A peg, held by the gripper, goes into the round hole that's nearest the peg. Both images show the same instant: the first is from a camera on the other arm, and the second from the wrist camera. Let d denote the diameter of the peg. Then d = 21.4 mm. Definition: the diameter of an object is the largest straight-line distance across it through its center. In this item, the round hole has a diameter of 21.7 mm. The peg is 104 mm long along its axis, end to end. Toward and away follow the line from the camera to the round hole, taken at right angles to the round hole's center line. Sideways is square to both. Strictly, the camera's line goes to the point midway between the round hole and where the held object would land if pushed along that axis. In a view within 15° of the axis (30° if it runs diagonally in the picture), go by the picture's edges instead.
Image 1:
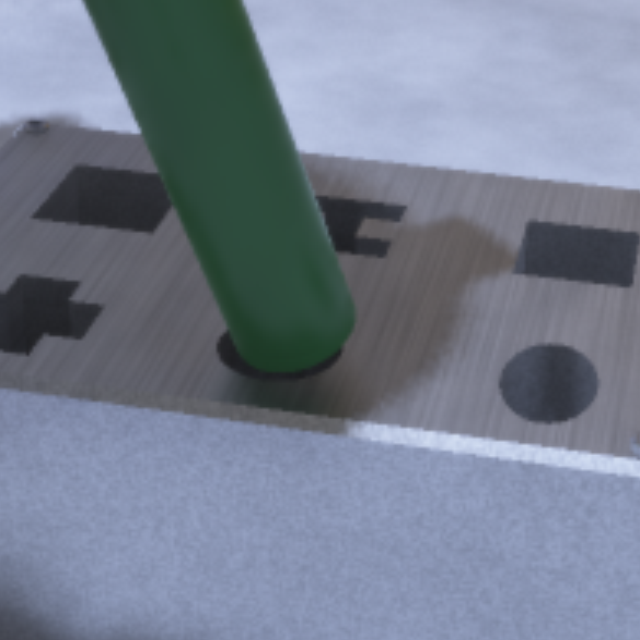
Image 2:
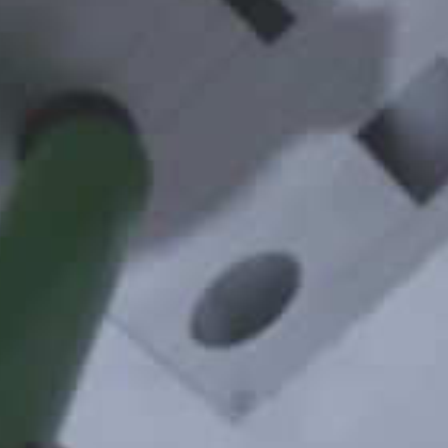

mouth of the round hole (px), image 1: (279, 346)
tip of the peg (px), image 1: (295, 325)
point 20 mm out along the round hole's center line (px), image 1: (279, 245)
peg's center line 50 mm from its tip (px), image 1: (204, 101)
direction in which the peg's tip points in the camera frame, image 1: [0.24, 0.71, 0.66]
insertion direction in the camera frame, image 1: [-0.03, 0.88, 0.47]
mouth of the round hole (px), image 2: (78, 147)
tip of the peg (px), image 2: (91, 173)
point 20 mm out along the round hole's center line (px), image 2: (95, 200)
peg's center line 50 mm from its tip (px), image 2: (13, 342)
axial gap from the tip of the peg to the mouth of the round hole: 5.1 mm
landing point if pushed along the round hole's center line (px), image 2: (87, 161)
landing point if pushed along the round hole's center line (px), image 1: (295, 351)

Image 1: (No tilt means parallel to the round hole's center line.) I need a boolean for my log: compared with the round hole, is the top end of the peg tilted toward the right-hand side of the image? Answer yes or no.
no

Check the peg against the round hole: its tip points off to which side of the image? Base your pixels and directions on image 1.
Right

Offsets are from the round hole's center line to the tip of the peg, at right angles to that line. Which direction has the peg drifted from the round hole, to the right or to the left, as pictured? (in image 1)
It has drifted to the right.

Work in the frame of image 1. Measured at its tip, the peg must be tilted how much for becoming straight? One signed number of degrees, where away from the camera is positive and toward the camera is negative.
-14°

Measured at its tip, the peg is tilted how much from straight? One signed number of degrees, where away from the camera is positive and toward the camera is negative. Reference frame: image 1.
+14°
